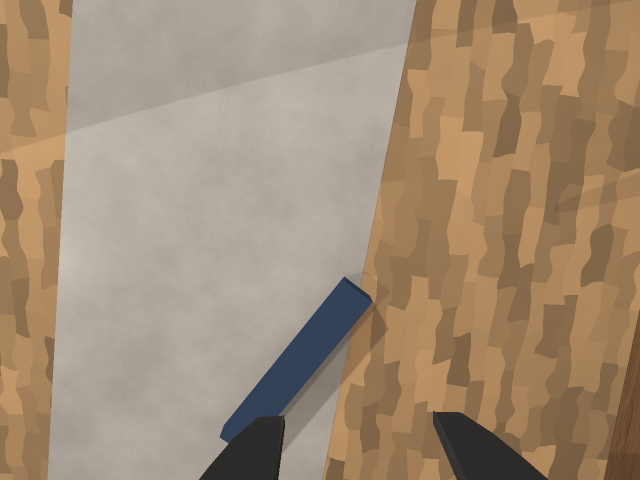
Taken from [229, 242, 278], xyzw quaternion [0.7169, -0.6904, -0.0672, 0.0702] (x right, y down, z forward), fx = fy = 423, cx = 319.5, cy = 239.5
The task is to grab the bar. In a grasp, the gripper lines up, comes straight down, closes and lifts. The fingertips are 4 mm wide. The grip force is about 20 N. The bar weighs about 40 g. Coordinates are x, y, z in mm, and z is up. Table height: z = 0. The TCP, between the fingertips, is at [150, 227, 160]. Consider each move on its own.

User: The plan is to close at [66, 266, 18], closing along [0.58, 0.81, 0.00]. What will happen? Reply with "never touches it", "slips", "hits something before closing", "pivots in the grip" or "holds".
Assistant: never touches it

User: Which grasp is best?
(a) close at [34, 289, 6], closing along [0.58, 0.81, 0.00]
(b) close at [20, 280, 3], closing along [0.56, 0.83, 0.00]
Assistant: (a)

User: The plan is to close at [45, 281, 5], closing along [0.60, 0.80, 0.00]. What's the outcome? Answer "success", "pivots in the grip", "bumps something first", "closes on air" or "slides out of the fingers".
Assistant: success

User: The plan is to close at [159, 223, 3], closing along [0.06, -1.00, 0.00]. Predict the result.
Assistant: The fingers miss it, and close on air.

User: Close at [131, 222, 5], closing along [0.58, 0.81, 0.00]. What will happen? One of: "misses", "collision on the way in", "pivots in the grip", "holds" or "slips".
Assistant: holds

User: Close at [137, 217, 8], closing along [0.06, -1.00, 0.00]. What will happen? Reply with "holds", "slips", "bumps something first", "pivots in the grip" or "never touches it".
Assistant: slips

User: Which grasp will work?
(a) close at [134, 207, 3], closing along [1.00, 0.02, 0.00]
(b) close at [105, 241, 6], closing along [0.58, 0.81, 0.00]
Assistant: (b)

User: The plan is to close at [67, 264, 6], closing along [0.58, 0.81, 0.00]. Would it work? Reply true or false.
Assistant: true

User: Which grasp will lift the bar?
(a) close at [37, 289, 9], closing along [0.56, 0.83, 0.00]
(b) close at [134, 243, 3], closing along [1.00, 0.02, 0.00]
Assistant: (a)
